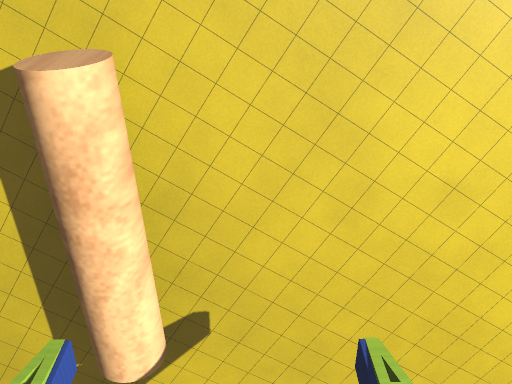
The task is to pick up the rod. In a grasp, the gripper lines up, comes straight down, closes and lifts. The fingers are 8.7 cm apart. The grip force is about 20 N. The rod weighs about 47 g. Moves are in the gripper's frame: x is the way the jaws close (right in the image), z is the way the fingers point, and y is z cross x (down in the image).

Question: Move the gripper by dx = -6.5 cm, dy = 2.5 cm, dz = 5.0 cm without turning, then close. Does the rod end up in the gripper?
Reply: Yes.
